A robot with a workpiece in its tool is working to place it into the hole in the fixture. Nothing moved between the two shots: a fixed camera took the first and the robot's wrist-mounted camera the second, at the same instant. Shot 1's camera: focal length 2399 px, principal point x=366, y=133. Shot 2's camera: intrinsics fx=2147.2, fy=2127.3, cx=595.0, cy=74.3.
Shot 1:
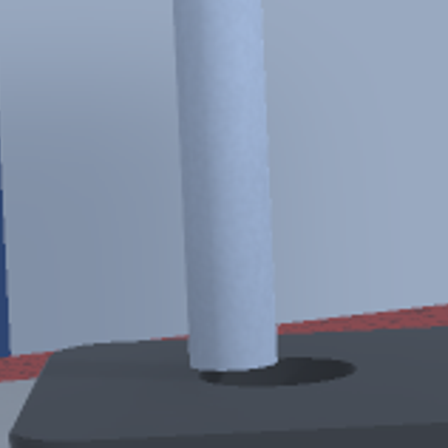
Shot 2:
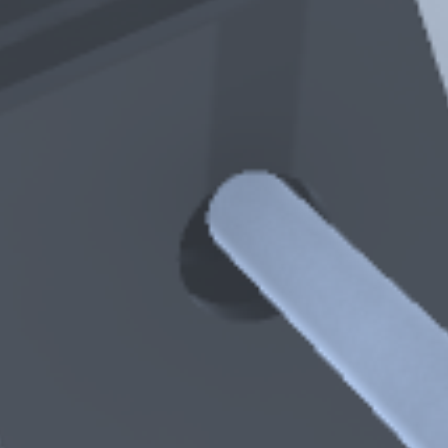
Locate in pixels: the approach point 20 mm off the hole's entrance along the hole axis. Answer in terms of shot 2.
x=331, y=324

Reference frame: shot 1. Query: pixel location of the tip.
x=233, y=362

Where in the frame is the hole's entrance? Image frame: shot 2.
x=256, y=248

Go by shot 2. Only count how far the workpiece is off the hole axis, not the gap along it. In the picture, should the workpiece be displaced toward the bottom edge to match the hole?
Yes

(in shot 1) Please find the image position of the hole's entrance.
x=277, y=371

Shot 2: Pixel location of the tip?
x=250, y=213

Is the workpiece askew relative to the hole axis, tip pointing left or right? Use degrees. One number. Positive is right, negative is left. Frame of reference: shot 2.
0.0

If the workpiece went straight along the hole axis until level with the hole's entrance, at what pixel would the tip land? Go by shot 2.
x=247, y=209

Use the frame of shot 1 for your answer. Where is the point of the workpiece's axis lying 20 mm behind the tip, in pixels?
x=224, y=161

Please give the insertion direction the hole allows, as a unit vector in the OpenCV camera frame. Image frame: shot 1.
[0.04, 1.00, 0.08]

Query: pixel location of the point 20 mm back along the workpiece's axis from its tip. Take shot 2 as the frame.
x=325, y=286

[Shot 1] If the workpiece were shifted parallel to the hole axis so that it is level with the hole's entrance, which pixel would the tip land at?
x=234, y=373
